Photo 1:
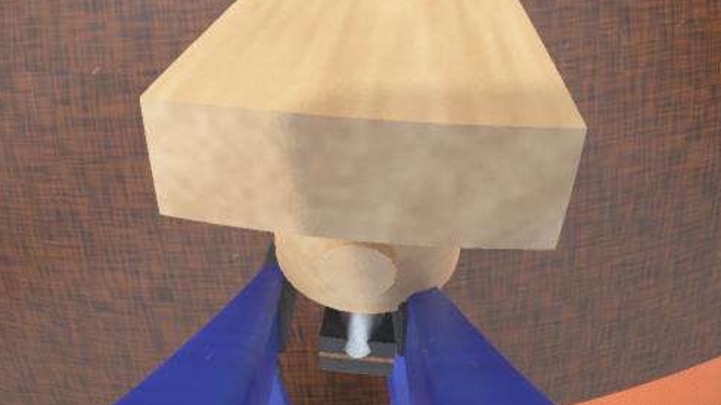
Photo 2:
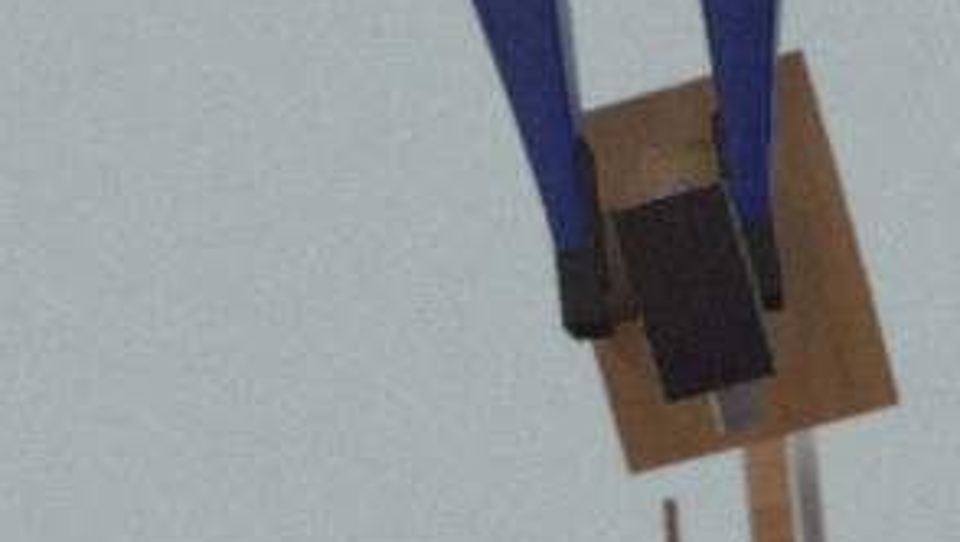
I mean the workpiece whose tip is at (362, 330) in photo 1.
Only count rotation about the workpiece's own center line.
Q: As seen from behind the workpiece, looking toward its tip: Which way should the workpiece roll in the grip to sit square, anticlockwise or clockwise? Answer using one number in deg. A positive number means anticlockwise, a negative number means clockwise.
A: 6
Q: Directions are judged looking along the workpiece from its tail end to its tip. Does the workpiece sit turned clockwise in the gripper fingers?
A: Yes
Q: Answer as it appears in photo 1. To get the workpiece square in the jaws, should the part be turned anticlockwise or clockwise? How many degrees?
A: 6 degrees anticlockwise
